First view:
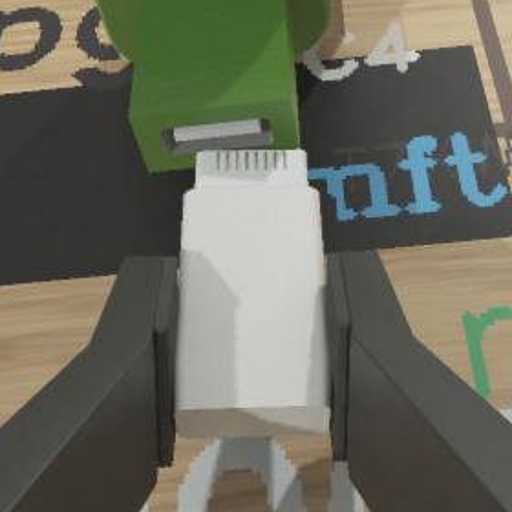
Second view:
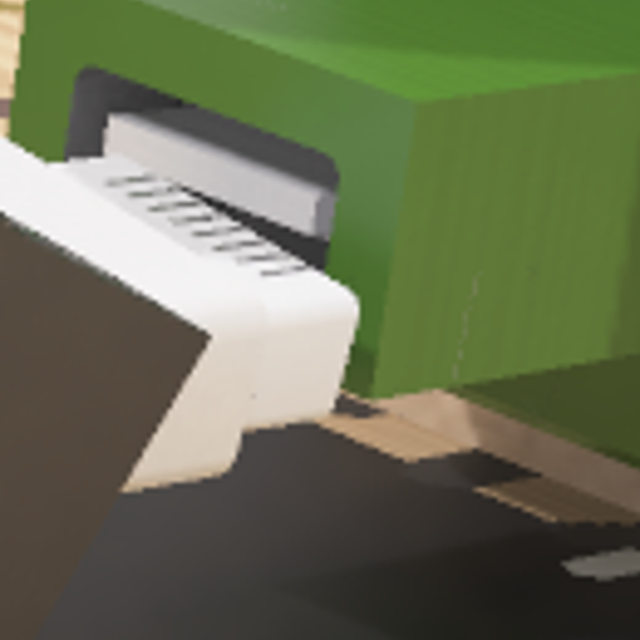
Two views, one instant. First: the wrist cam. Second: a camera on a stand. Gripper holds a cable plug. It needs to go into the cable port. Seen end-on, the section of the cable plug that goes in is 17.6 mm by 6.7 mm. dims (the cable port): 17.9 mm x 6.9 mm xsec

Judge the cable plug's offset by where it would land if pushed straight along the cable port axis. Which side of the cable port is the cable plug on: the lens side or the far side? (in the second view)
the lens side
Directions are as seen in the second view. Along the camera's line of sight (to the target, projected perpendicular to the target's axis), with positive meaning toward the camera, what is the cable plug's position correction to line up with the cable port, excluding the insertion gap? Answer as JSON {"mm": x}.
{"mm": -3.3}
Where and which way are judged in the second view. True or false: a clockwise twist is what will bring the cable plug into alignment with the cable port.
False
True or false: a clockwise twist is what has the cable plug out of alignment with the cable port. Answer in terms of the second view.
True
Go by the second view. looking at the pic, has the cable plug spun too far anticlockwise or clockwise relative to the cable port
clockwise
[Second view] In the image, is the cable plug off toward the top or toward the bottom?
Bottom
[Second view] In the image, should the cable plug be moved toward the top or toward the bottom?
Top
